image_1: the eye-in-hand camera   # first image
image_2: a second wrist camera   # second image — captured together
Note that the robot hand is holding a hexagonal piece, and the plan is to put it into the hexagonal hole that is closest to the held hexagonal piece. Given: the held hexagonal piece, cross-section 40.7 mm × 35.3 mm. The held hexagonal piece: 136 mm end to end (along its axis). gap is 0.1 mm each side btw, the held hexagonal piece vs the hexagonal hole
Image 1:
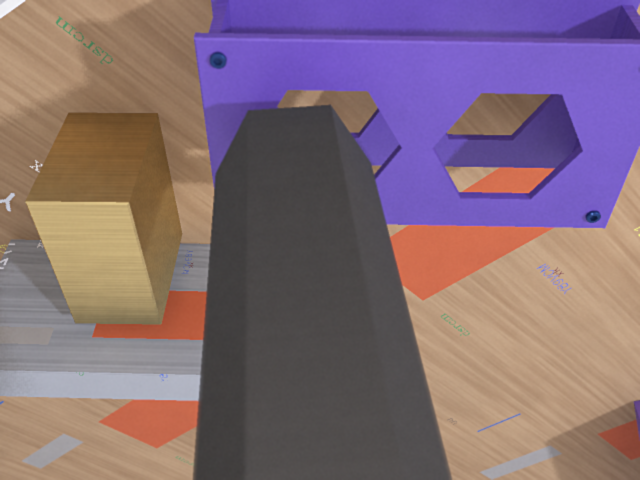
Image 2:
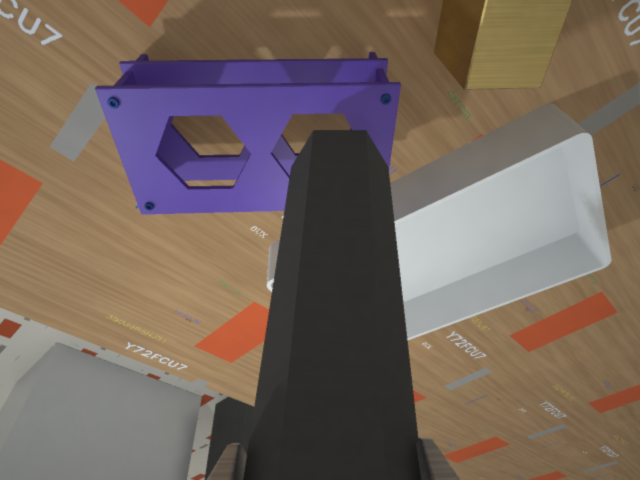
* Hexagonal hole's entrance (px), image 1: (326,146)
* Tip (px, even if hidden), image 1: (293,165)
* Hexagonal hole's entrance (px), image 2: (317,152)
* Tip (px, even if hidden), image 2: (339,165)
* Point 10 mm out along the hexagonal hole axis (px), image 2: (318,164)
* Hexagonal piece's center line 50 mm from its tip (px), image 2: (337,256)
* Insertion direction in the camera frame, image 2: [-0.05, -0.67, 0.74]
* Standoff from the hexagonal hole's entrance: 9.4 mm
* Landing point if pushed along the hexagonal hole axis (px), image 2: (337,153)
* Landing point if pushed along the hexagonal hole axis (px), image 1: (294,144)
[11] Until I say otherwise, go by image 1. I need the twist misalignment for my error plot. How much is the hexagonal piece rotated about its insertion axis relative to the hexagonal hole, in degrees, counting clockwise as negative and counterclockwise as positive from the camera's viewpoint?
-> 2°
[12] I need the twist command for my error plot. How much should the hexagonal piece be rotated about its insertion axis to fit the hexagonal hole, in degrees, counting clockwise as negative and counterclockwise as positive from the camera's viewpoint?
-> -2°
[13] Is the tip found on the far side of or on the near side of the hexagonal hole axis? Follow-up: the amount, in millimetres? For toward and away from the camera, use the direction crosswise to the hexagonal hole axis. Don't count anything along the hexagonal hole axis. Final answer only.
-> Near side, 0.4 mm
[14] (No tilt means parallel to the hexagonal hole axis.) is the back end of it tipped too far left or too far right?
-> right
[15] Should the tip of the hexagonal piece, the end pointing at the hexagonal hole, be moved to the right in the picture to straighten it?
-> Yes
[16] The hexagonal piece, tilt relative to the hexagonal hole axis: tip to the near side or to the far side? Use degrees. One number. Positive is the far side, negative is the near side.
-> 6
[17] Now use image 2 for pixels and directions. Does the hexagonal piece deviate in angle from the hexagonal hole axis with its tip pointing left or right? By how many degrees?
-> Right, 6°
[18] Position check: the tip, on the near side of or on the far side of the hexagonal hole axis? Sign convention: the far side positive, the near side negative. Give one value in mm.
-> 1.9
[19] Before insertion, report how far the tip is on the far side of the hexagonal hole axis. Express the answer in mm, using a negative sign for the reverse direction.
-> 1.9
